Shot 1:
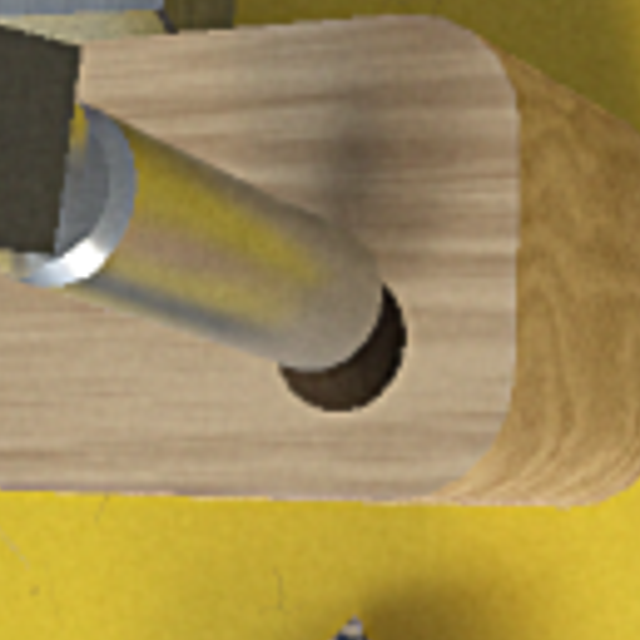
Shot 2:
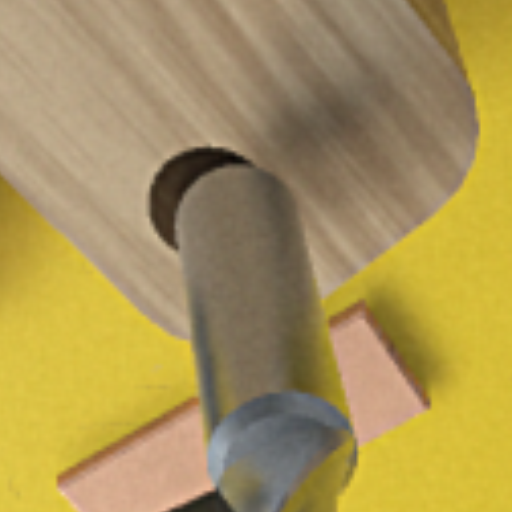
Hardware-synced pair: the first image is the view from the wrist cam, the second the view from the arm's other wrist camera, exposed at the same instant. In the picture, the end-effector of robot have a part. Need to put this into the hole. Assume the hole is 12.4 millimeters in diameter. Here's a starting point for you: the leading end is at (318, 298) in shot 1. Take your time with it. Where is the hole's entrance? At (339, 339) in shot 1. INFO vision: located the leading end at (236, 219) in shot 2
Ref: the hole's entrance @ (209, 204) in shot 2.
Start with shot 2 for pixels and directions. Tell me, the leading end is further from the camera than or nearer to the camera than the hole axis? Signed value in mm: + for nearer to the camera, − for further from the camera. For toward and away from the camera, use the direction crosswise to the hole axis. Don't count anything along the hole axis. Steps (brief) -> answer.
Shot 2: leading end at (236, 219), hole at (209, 204)
Shot 1: leading end at (318, 298), hole at (339, 339)
Let g be the gap along the axis, d the offset away from shot 2's camera, and s the offset to the right in shot 2
s ≈ 2.7 mm
In shot 2 it looks 1.4 mm out along the axis: 0.45 g + 0.9 d - 0.02 s = 1.4
In shot 1 it looks 2.3 mm out along the axis: 0.44 g - 0.79 d - 0.43 s = 2.3
Solving: g = 5.7 mm, d = -1.2 mm
Answer: 1.2
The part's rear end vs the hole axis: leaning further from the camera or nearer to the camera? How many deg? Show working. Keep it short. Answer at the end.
If it were straight, the part would be seen about 27° from end-on
It's seen about 26° from end-on
Its rear end leans 27 - 26 = 1° nearer to the camera, so its leading end points further from the camera
Answer: nearer, 1°
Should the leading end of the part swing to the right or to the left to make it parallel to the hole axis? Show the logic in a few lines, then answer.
Leading end at (236, 219)
30 mm back along its center line: (267, 379)
If it were straight, that would be at (245, 385)
The difference has a component of 22.6 px to the right
At about 11.75 px/mm, that's 22.6 / 11.75 = 1.9 mm
Its rear end leans asin(1.9 / 30) = 4° that way, so its leading end points to the left
Answer: right
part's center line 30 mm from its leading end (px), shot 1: (142, 228)
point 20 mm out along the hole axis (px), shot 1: (226, 317)
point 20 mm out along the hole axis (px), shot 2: (211, 305)
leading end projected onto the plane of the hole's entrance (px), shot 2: (235, 192)
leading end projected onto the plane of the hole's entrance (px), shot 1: (348, 305)
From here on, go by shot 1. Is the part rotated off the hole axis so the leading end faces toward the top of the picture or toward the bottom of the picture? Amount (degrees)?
down, 4°
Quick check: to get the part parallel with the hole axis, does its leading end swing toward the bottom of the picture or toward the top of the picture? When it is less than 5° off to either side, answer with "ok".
ok
